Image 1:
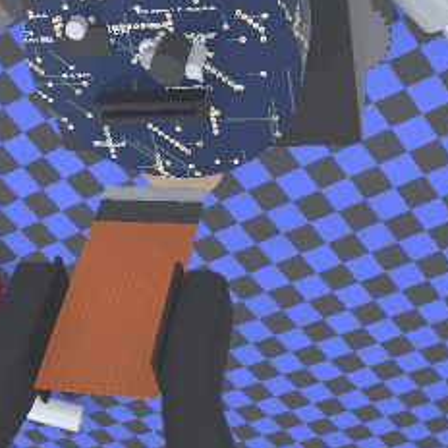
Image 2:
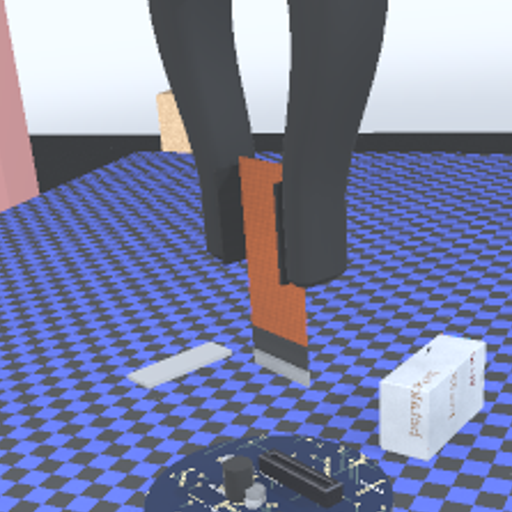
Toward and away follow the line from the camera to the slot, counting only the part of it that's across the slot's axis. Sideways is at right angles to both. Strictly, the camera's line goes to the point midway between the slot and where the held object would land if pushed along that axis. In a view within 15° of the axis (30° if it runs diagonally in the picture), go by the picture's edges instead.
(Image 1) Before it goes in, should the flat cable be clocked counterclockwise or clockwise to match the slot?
counterclockwise

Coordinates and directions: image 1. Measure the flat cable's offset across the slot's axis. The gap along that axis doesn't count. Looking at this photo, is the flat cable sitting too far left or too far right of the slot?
It's sitting too far right.
